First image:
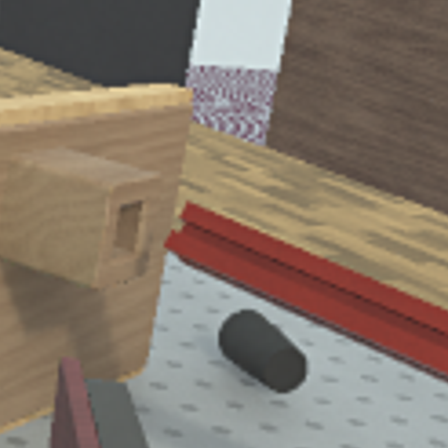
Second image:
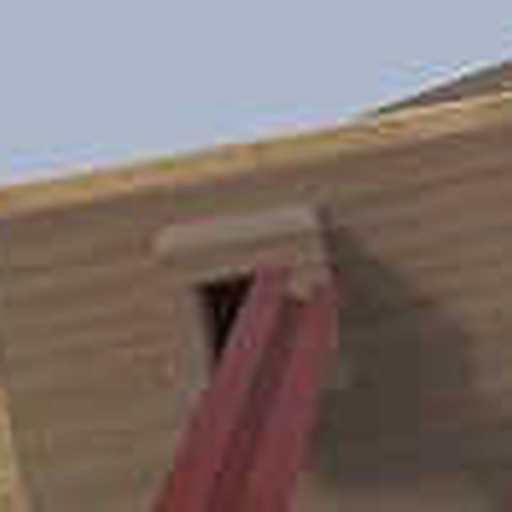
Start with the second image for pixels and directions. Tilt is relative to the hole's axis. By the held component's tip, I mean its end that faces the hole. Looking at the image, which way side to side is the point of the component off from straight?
Right

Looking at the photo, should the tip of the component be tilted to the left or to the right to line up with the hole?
To the left.

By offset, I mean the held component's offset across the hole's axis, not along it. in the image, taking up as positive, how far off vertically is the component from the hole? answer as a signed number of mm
+2.6 mm

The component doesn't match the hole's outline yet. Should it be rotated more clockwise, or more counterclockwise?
It should be rotated more counterclockwise.

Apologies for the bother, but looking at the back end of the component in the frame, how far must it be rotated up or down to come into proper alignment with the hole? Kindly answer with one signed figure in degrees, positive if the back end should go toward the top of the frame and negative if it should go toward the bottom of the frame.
+6°

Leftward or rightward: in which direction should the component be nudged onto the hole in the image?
Leftward
